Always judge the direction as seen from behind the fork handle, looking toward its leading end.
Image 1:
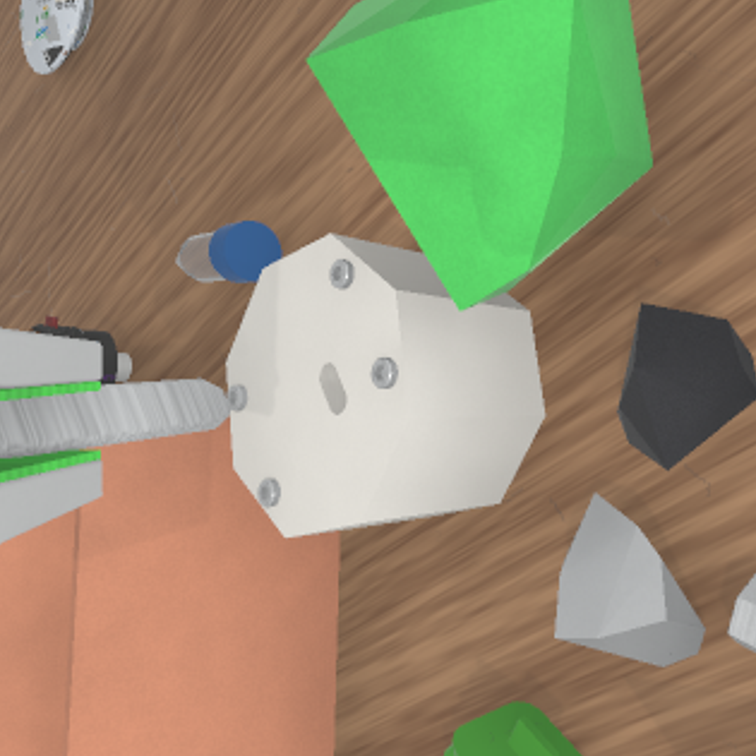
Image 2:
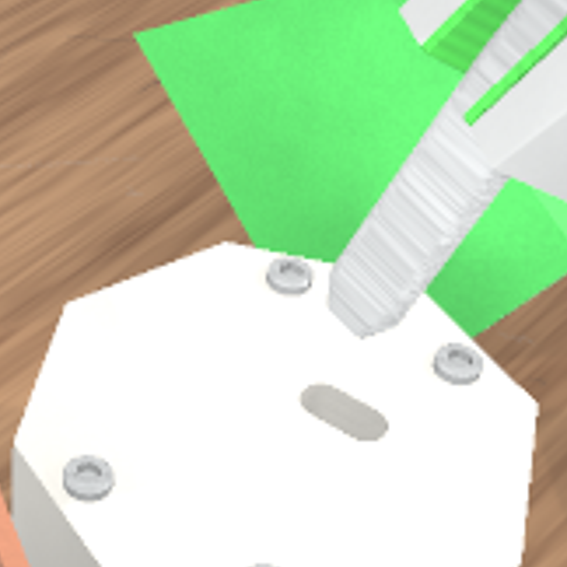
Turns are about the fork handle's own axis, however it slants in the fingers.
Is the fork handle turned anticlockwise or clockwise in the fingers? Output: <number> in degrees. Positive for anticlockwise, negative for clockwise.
26

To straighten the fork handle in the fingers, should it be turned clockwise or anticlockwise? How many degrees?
26° clockwise
